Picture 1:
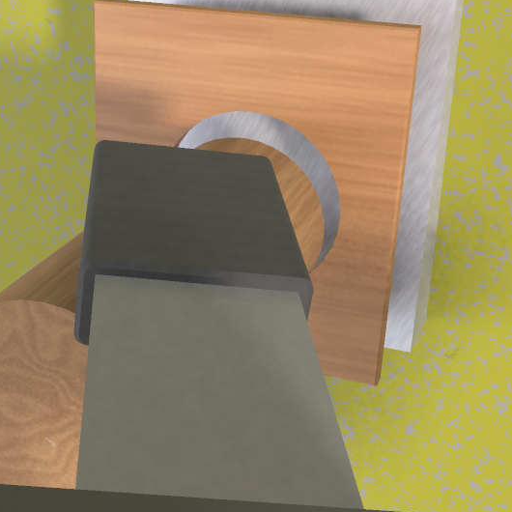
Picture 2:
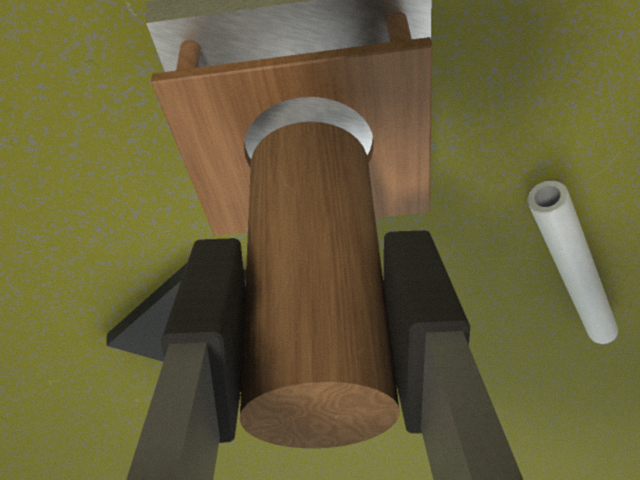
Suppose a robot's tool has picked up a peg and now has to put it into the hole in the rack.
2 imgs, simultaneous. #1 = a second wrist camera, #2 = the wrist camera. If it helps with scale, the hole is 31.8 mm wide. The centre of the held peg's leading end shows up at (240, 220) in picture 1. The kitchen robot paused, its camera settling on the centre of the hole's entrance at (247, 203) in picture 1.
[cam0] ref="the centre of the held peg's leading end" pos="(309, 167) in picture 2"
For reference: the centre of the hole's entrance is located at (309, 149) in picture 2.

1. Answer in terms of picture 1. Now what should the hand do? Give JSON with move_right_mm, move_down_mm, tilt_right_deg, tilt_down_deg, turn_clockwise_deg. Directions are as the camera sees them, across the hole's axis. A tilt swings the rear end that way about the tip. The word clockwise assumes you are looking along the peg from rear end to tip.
{"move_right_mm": -1.4, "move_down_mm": -0.1, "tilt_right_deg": 0, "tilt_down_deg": 0, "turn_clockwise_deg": 0}
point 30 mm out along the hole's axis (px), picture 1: (179, 271)
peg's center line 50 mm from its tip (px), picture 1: (101, 365)
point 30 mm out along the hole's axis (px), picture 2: (313, 244)
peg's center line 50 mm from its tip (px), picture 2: (317, 355)
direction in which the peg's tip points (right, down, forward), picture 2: [-0.04, -0.78, 0.63]
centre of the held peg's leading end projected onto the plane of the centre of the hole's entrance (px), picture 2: (308, 145)
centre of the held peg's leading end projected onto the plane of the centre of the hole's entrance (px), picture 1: (255, 205)
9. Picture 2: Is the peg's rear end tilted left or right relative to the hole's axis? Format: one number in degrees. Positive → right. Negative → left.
0.0
